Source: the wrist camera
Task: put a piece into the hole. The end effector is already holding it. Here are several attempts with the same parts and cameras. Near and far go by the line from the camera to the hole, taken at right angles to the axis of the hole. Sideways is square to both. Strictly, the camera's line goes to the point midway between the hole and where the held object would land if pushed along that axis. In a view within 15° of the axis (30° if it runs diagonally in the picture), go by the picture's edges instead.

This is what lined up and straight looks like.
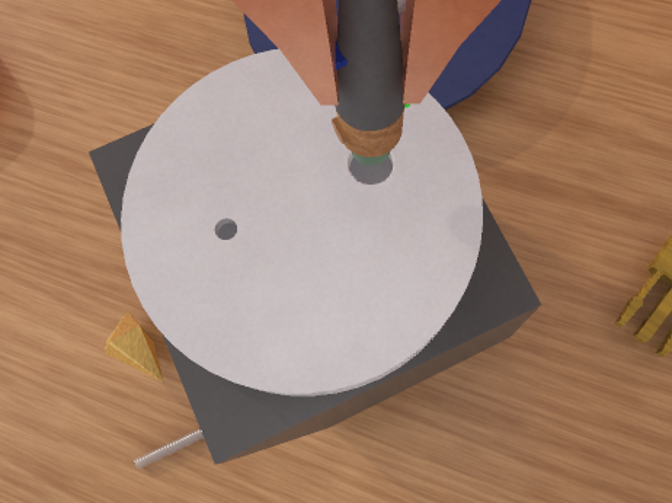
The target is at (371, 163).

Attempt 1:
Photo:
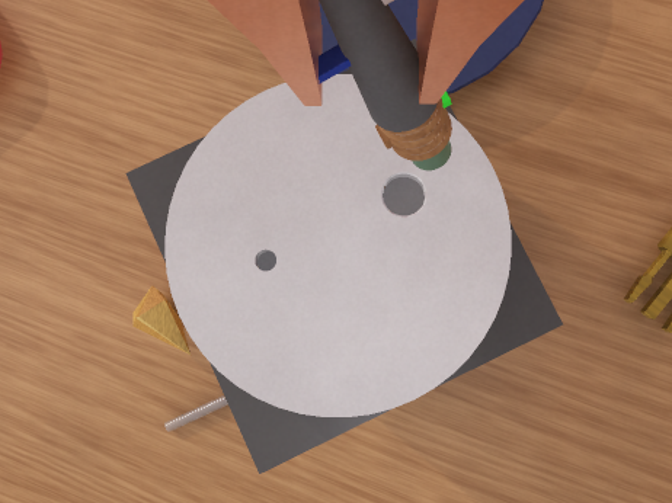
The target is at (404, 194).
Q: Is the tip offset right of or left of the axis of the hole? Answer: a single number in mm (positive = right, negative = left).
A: 4.8

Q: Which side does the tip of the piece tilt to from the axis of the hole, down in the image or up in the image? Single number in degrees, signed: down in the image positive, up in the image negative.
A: 10

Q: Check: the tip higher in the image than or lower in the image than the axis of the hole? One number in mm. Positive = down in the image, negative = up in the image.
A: -5.2

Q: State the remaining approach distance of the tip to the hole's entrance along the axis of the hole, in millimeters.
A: Hard to tell from nearly end-on: roughly 14 to 31 mm. A side view would help.

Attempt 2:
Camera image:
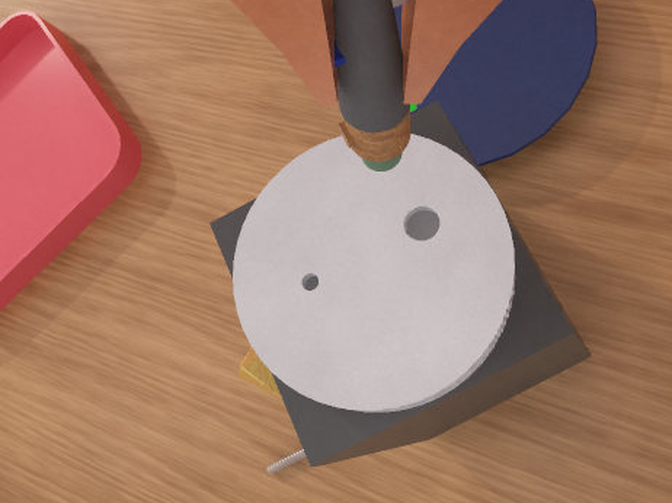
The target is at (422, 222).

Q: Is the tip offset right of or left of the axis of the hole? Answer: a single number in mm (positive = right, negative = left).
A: -1.4

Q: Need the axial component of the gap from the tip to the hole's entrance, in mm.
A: 49.0 mm

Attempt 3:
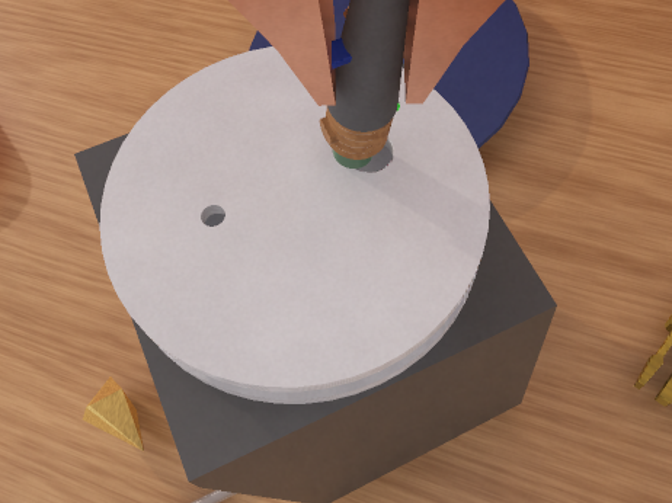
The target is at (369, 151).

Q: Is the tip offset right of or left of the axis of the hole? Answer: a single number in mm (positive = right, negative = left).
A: -3.4

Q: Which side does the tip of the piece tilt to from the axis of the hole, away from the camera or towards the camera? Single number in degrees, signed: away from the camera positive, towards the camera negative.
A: 10

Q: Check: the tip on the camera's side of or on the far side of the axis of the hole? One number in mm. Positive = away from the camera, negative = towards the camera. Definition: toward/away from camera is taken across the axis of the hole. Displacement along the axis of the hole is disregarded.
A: -0.3

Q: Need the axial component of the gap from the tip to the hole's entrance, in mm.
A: 0.9 mm

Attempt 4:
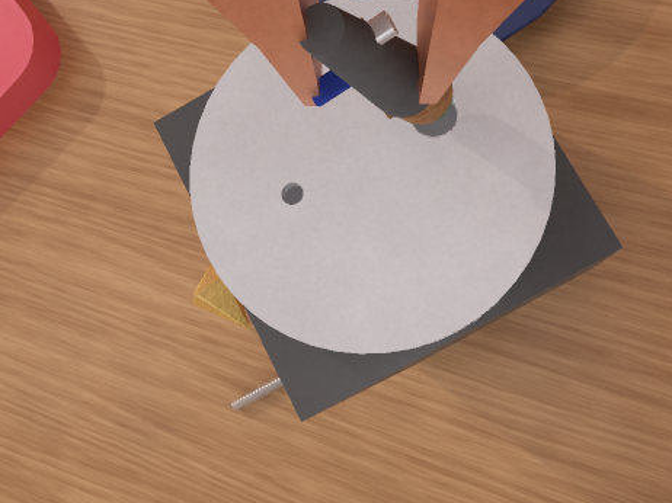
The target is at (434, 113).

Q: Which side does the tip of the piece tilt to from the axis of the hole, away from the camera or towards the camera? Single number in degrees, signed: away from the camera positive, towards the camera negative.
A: 9

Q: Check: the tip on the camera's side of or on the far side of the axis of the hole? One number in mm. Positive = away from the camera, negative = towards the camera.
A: 1.6

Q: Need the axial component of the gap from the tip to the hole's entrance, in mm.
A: 3.9 mm

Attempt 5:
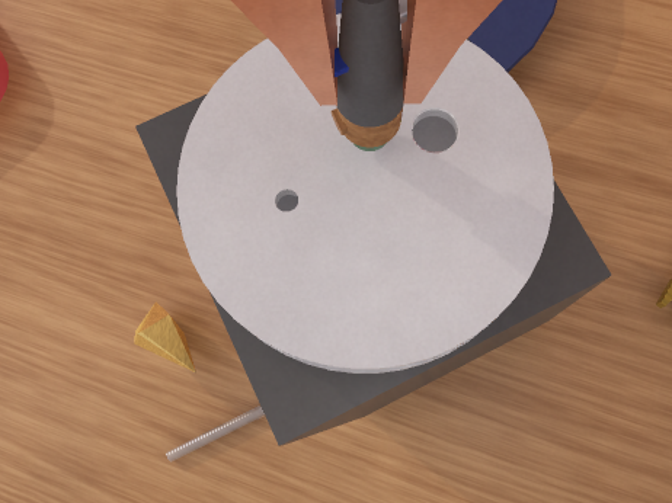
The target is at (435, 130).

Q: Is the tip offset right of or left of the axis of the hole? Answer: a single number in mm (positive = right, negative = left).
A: -13.5

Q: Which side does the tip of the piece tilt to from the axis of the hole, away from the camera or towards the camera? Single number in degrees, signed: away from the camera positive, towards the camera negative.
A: 6

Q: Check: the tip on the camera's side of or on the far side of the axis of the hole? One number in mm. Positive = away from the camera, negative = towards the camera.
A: -2.7

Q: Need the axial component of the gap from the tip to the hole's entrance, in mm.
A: 2.3 mm

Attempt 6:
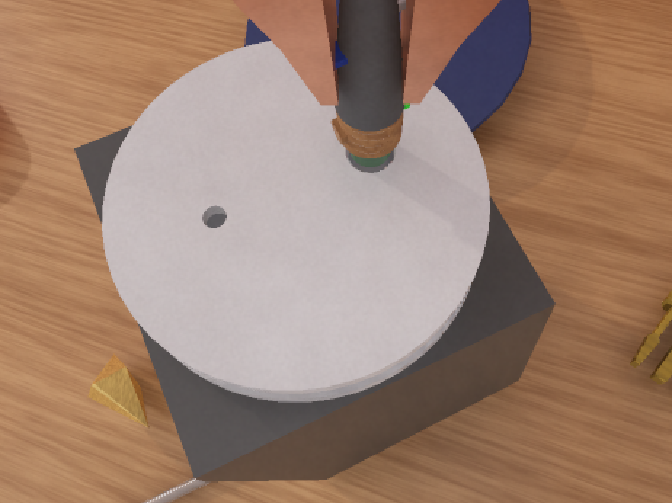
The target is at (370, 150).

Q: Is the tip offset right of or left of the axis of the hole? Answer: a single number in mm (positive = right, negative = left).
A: 0.0

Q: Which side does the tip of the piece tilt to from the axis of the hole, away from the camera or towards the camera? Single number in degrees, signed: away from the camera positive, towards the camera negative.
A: 6

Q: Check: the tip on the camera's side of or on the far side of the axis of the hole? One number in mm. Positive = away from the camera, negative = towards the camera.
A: 0.0

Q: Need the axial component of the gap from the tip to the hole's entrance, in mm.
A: 0.6 mm

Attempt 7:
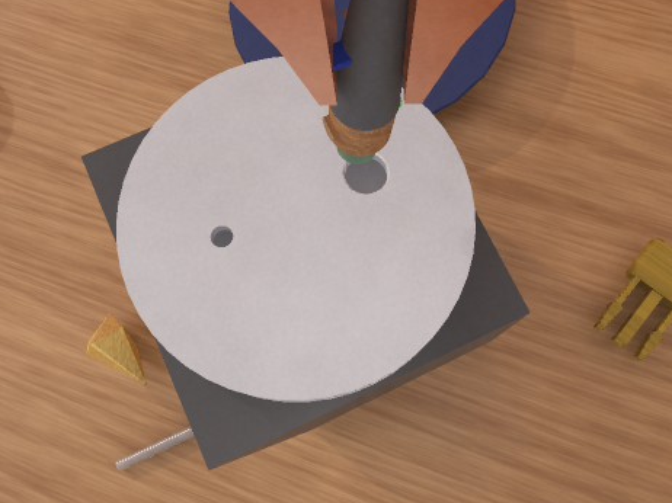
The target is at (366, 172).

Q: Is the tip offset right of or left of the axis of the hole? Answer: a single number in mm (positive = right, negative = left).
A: -2.3

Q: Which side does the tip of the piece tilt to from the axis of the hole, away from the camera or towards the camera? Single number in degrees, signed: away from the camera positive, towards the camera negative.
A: 0

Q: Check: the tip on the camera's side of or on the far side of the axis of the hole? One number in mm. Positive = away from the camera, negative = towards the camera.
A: 1.4

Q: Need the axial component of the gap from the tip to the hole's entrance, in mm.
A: 11.8 mm
